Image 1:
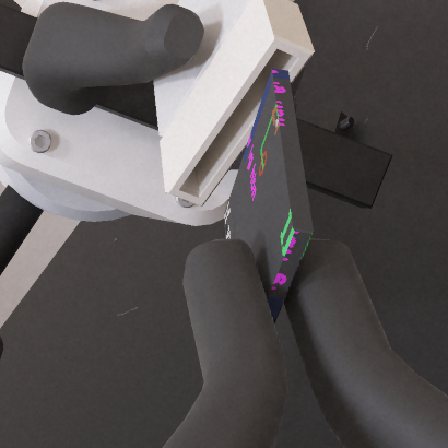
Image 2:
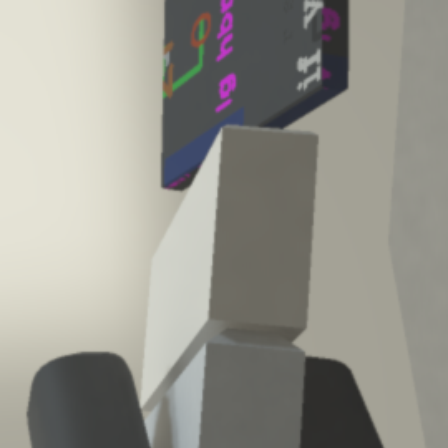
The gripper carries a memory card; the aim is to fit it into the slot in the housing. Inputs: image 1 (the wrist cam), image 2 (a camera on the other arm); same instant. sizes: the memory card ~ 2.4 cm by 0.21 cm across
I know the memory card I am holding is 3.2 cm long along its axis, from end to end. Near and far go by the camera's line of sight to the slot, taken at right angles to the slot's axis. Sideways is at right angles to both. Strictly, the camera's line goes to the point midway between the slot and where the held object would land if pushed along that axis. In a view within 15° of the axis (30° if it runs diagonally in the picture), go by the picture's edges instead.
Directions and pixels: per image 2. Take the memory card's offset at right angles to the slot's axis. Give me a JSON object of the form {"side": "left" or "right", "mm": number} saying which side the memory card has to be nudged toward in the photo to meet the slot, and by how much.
{"side": "left", "mm": 1.2}
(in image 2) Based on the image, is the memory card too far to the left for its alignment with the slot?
No
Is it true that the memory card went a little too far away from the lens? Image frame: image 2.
Yes
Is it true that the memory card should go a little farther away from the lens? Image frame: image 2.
No
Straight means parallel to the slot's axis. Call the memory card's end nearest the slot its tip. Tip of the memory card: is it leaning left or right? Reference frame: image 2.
Right.
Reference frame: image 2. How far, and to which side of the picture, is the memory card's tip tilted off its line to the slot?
3° to the right
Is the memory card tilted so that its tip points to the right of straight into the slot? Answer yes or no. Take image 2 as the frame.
yes
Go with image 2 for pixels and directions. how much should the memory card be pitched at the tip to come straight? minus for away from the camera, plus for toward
+3°
